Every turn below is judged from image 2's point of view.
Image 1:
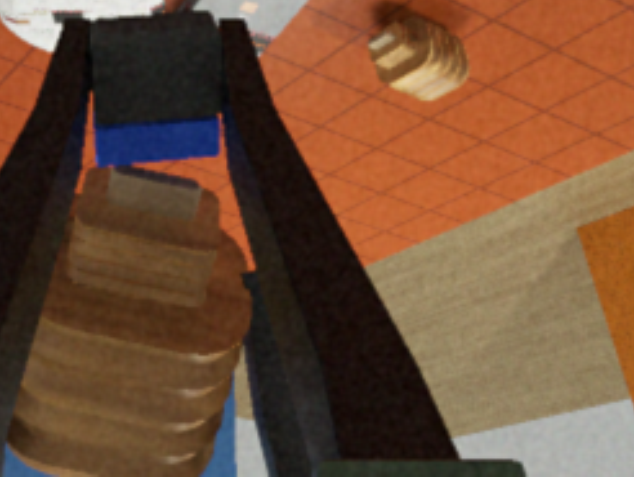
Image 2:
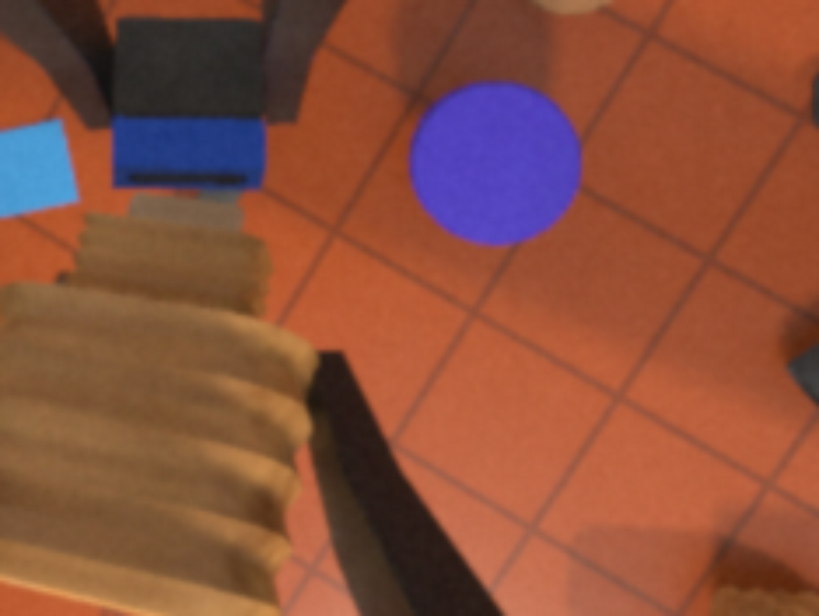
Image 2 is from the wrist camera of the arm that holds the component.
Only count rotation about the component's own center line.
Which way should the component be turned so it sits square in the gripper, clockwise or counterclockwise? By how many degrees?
12° clockwise
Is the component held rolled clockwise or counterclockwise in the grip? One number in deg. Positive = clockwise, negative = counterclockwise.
-12
